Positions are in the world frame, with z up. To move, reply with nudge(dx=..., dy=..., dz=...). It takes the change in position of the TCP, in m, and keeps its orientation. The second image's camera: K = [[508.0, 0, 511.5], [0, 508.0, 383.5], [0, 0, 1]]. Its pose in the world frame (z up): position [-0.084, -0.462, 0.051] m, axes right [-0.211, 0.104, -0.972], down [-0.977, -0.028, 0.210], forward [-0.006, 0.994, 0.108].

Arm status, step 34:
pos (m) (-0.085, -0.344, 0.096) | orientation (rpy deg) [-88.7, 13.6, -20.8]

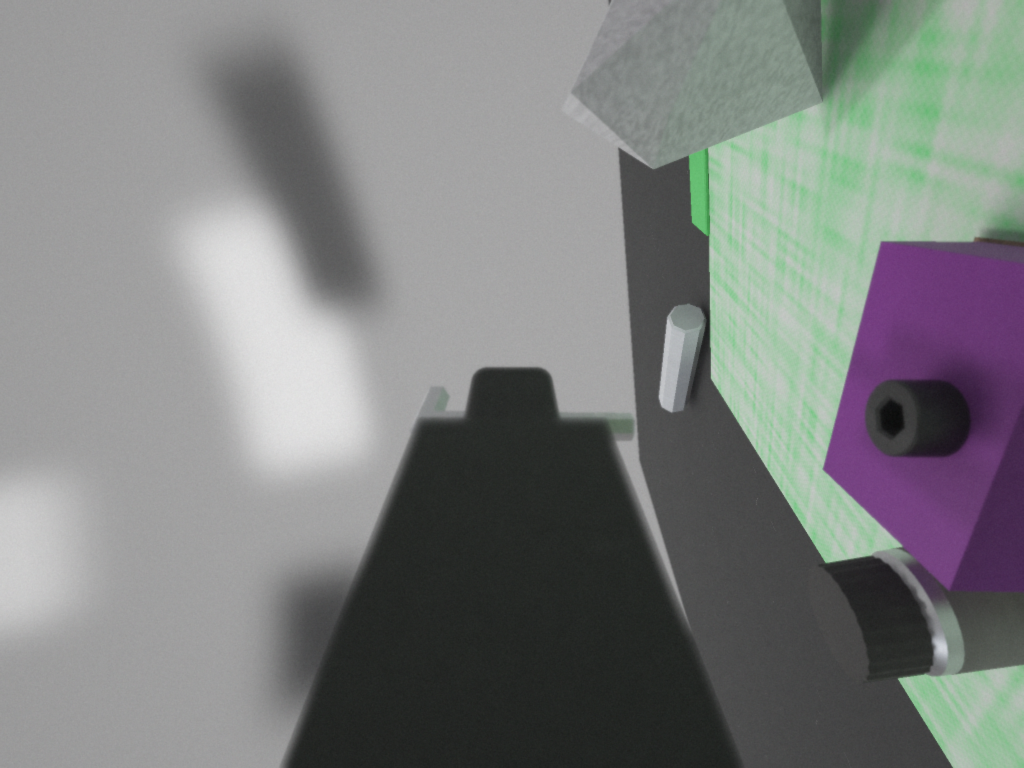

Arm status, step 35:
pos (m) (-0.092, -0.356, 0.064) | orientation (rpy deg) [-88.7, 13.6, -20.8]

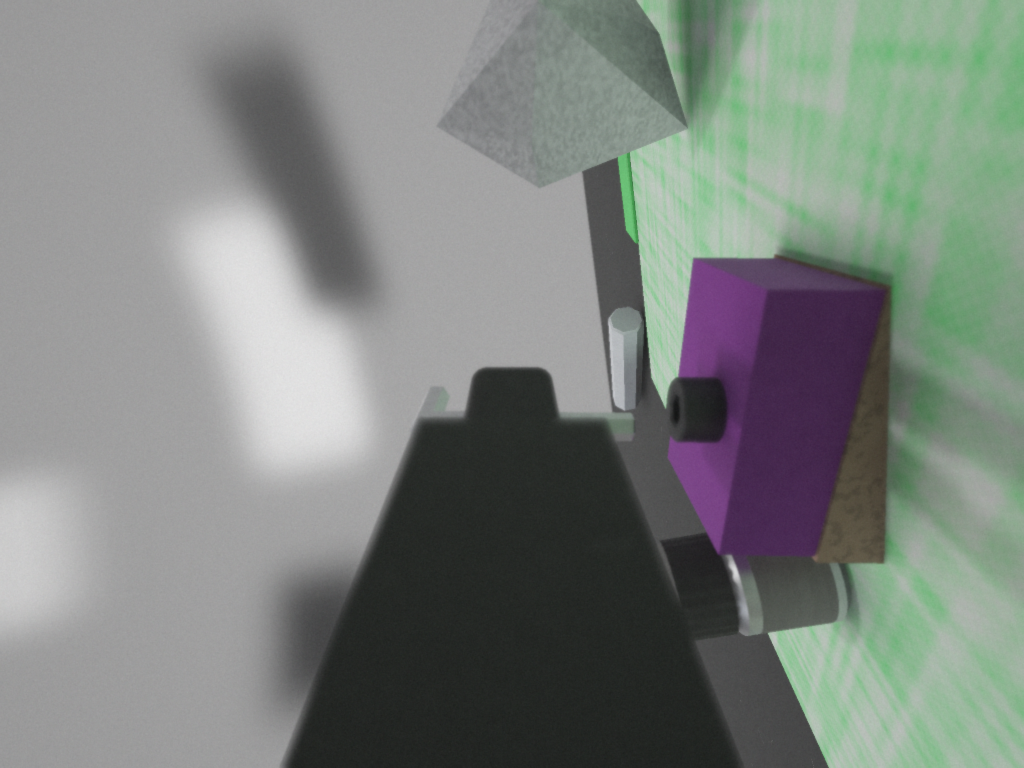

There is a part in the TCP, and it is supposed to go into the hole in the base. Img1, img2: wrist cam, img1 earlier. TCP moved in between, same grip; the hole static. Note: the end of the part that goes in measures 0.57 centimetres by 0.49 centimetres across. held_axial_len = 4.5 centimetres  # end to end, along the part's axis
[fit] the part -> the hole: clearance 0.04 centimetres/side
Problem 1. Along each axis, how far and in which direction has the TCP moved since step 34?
(-0.007, -0.012, -0.032)

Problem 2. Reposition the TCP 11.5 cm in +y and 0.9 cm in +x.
nudge(dx=0.009, dy=0.115, dz=0.000)
